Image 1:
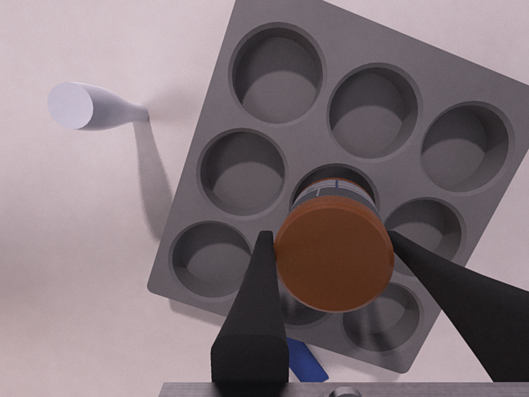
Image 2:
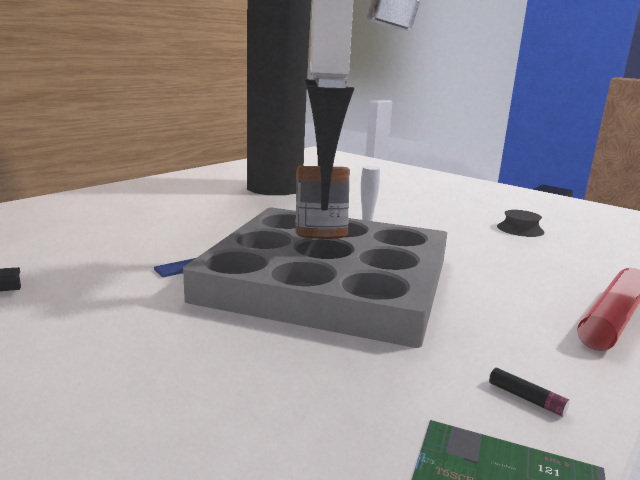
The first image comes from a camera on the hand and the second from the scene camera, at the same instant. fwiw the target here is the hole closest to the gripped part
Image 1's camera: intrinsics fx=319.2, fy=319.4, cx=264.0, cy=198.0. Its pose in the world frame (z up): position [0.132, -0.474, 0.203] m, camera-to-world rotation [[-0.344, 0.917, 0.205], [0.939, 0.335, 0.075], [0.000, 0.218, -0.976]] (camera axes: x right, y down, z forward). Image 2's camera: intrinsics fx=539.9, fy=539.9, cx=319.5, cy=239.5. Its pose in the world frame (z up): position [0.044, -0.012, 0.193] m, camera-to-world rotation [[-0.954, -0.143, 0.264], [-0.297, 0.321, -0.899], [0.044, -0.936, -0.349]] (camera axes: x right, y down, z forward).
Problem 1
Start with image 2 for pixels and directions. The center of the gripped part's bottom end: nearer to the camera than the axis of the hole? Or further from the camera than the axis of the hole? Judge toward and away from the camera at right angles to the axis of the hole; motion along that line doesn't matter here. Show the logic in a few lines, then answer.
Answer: Image 2: leading end at (321, 235), hole at (324, 247)
Image 1: leading end at (333, 217), hole at (334, 208)
Let g be the gap along the axis, d the offset away from image 2's camera, and s the offset to the right in image 2
s ≈ -2.6 mm
In image 2 it looks 9.7 mm out along the axis: 0.93 g + 0.36 d = 9.7
In image 1 it looks 3.2 mm out along the axis: 0.32 g - 0.67 d - 0.66 s = 3.2
Solving: g = 9.5 mm, d = 2.3 mm
Answer: further

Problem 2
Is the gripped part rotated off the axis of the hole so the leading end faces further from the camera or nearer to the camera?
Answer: nearer

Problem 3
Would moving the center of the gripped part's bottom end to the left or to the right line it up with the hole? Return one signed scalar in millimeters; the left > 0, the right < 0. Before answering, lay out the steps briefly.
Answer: Leading end at (321, 235), hole at (324, 247)
Gap along the axis ≈ 9.5 mm
Pushed straight in, it lands at (321, 246)
Its miss has a component of 3.1 px to the left
Scale that way ≈ 1.18 px/mm
Offset = 3.1 / 1.18 = 2.6 mm
Answer: -2.6

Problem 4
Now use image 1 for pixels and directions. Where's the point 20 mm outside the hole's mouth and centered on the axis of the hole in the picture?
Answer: (342, 218)

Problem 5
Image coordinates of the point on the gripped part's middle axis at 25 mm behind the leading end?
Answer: (332, 232)

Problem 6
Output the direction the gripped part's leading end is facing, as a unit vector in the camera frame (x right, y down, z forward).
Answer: [0.22, -0.22, 0.95]

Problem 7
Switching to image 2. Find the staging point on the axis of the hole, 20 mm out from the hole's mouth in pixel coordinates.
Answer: (325, 224)

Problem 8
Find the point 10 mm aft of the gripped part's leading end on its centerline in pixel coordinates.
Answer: (321, 223)

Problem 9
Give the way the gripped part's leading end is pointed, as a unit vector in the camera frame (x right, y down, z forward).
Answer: [-0.03, 0.99, 0.14]

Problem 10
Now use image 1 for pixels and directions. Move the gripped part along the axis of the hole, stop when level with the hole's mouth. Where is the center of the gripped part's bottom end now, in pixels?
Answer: (329, 212)
